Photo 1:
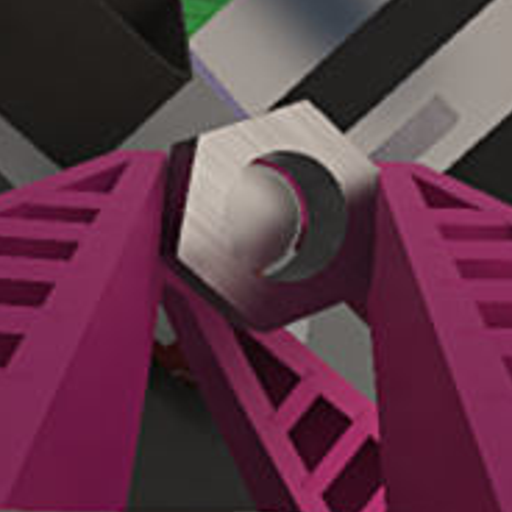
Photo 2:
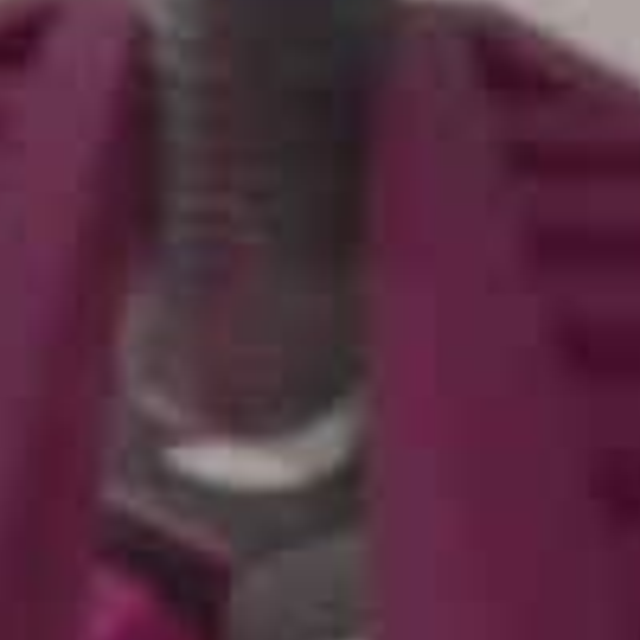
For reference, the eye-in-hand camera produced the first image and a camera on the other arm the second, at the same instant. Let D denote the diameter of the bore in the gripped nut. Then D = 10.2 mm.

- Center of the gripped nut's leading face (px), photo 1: (251, 217)
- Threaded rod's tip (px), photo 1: (248, 217)
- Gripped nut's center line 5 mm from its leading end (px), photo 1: (271, 216)
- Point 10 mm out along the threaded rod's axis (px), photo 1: (273, 214)
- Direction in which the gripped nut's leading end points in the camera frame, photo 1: [-0.36, 0.17, 0.92]
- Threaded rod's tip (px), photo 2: (242, 354)
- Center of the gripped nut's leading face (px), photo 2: (245, 394)
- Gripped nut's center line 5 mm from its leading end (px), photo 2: (232, 476)
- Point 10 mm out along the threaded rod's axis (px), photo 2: (233, 500)
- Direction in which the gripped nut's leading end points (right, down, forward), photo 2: [0.14, -0.86, -0.49]
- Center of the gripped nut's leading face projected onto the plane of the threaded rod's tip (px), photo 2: (248, 351)
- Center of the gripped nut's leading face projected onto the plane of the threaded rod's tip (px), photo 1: (244, 218)
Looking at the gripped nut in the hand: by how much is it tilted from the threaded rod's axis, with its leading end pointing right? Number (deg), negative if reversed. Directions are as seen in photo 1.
-7
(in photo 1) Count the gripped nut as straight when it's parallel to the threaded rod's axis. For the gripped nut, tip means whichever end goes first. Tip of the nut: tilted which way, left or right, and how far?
7° to the left
